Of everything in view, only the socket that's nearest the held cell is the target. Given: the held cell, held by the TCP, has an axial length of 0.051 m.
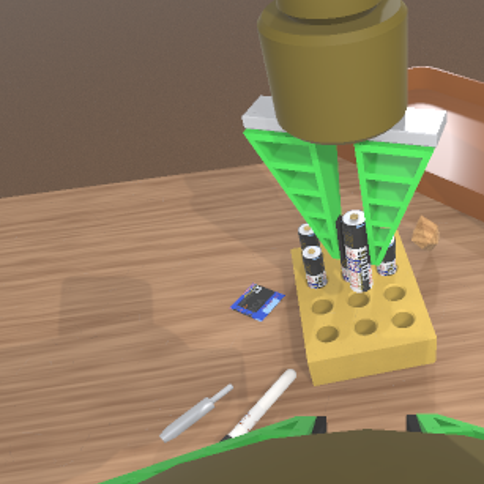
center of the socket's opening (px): (365, 325)
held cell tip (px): (361, 284)
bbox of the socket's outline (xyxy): [354, 317, 376, 333]
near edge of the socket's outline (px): (365, 333)
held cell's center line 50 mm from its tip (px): (354, 217)
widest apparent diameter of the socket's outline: 22 px
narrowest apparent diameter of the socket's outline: 16 px
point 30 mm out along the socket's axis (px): (361, 294)
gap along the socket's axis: 37.1 mm
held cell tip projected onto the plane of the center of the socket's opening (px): (365, 324)
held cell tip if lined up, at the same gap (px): (360, 285)
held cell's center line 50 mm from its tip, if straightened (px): (354, 217)
